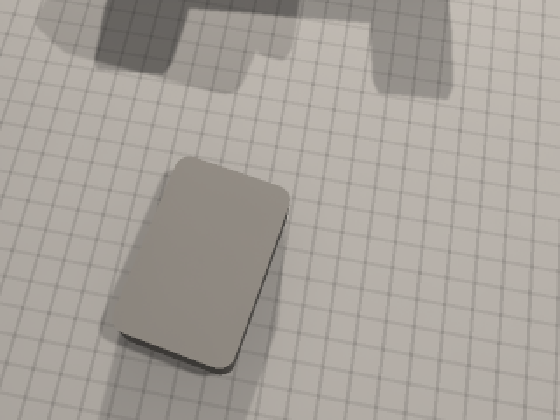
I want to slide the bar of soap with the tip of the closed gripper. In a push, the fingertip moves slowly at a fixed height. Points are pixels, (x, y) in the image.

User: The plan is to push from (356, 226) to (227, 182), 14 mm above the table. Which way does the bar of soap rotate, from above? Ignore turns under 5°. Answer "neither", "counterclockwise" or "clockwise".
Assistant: counterclockwise
